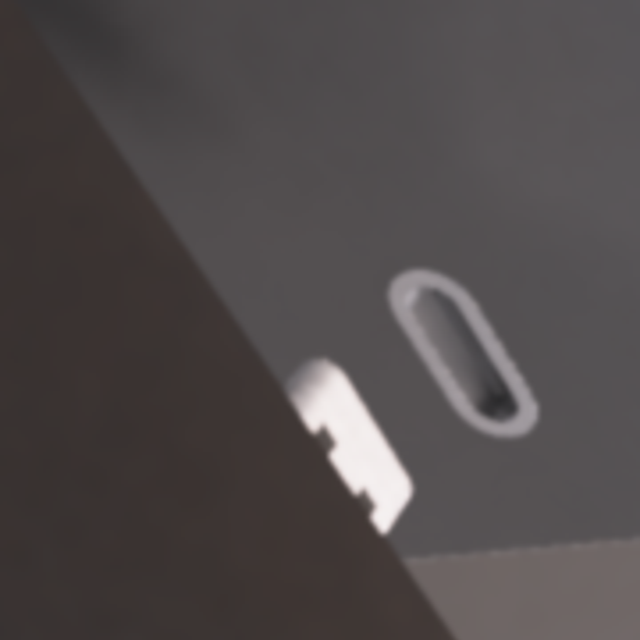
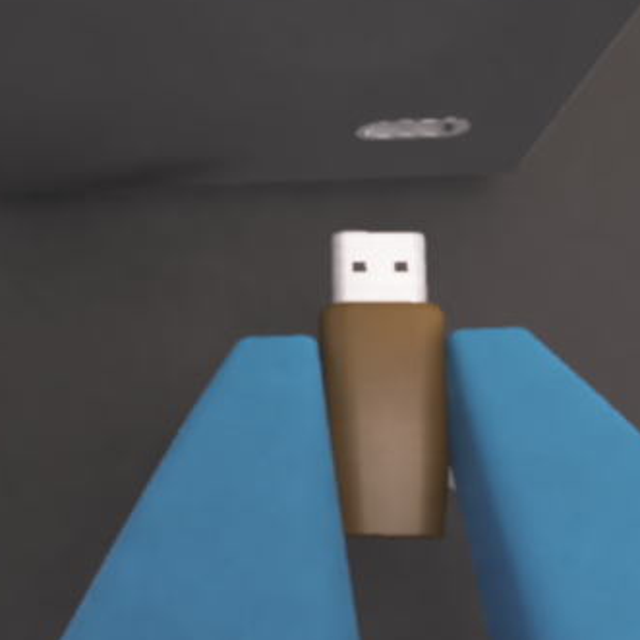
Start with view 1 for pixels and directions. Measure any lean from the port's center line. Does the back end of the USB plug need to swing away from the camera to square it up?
Yes
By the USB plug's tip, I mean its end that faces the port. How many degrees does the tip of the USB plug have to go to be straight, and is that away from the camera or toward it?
3°, toward the camera
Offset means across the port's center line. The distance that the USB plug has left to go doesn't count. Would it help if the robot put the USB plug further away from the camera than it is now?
Yes
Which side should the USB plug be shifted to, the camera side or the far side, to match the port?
The far side, 4.5 mm.
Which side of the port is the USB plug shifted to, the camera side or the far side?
The camera side, 4.5 mm.
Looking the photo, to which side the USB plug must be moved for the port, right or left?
Right
